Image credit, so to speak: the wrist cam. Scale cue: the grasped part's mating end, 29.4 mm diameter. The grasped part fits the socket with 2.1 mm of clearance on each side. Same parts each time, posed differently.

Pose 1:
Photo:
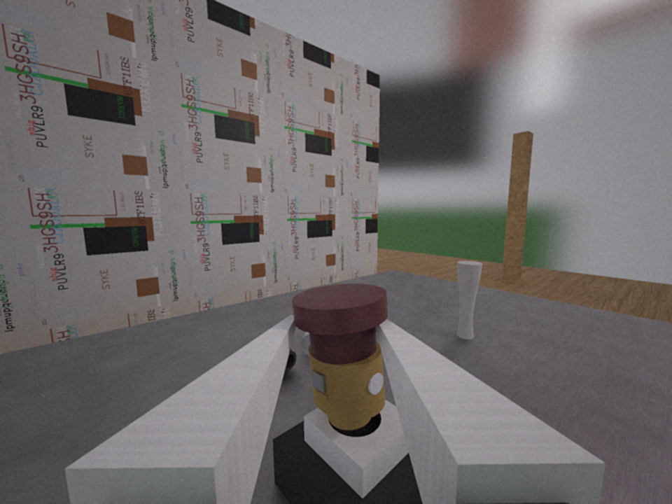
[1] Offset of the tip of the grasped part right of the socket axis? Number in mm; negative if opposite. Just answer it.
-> -2.9
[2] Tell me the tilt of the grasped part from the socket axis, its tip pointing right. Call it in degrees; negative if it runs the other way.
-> 5
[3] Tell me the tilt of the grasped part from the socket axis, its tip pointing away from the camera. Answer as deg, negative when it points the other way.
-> -2
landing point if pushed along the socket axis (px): [349, 416]
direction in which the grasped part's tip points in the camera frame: [0.09, 0.99, 0.11]
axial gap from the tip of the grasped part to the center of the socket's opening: 1.4 mm

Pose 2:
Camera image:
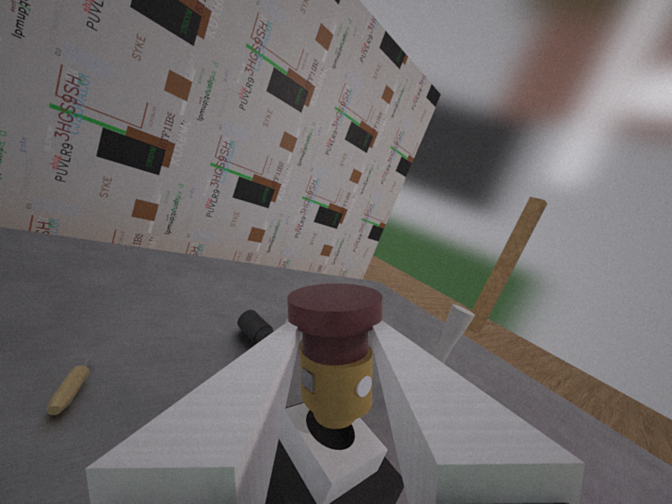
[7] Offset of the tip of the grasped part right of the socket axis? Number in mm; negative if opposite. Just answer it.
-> -0.5
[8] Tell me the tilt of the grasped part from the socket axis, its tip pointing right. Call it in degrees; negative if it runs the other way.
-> 22
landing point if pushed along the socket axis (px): [330, 424]
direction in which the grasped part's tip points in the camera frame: [0.01, 0.99, 0.14]
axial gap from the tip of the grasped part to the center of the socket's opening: 9.3 mm

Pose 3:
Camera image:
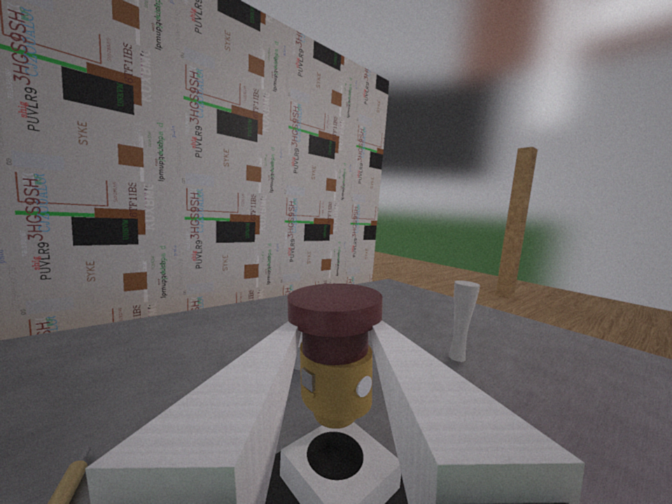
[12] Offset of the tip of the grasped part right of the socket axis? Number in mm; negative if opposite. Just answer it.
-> -1.5
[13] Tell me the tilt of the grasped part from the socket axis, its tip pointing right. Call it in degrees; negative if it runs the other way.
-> 4
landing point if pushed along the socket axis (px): [334, 431]
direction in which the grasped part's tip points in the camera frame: [0.01, 0.99, 0.14]
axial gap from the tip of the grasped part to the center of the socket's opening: 14.1 mm

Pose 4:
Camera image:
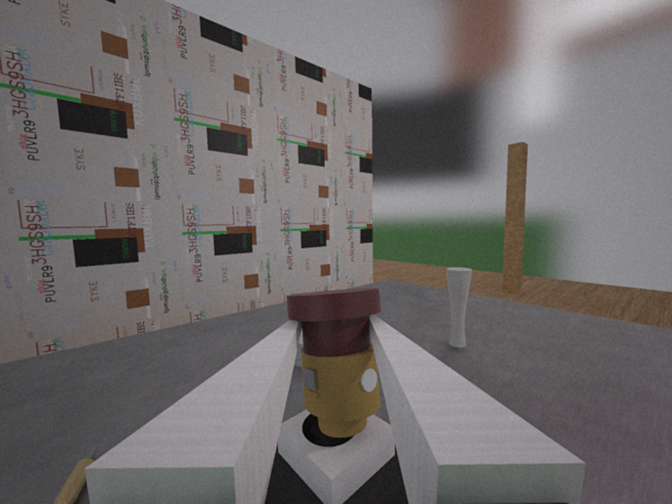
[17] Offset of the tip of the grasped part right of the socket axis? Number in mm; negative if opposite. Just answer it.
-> 8.3
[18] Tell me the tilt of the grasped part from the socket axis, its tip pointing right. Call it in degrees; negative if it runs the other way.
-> 3
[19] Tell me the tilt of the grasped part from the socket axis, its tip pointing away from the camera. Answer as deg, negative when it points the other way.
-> -12
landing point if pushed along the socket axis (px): [343, 431]
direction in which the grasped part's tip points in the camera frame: [0.08, 0.99, -0.10]
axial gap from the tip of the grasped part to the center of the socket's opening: 4.6 mm

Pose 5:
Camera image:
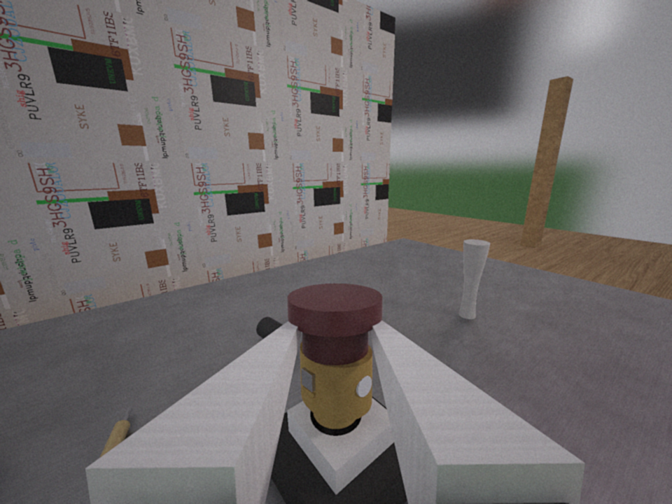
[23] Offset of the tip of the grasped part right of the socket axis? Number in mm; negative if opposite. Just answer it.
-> -0.1
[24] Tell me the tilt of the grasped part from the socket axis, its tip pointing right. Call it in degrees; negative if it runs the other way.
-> 0
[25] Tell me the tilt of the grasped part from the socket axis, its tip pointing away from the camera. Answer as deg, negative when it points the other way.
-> -8
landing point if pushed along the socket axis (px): [335, 415]
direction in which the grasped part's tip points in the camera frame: [0.01, 0.99, 0.14]
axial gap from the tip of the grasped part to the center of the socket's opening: 2.2 mm

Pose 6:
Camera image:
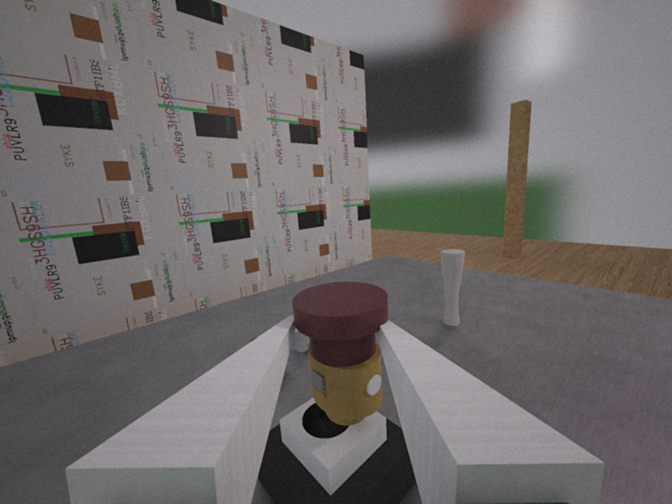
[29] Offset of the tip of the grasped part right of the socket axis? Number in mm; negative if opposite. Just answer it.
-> 14.2
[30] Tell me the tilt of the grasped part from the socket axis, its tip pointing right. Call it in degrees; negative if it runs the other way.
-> 0
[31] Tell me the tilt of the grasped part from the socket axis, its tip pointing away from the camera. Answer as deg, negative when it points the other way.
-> 0
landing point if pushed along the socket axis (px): [348, 420]
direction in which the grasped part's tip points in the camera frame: [0.07, 0.98, 0.20]
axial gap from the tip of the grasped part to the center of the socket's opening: 9.0 mm

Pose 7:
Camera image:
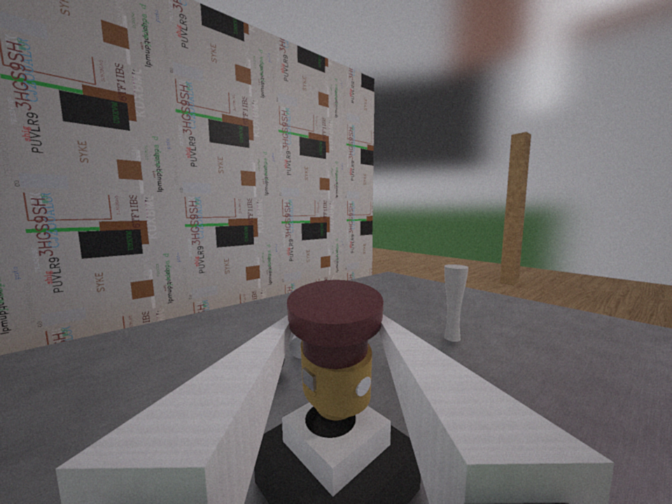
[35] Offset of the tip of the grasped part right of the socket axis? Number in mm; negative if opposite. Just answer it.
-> 3.8
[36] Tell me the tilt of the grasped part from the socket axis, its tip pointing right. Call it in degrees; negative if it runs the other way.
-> 0
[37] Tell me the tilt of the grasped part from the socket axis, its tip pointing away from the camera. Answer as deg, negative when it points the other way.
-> 9
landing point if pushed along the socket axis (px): [336, 412]
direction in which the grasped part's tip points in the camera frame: [0.01, 0.96, 0.30]
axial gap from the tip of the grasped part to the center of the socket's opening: 7.5 mm
